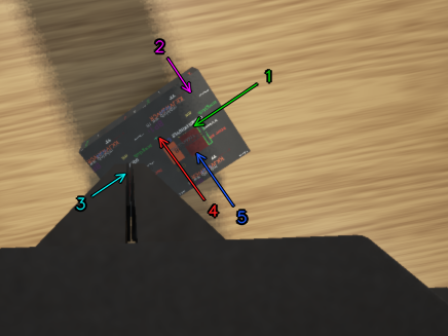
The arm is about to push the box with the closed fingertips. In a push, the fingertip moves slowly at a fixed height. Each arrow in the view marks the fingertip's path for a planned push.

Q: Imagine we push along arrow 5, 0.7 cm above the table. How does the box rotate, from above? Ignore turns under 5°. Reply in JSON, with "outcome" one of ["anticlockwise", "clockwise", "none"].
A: {"outcome": "anticlockwise"}
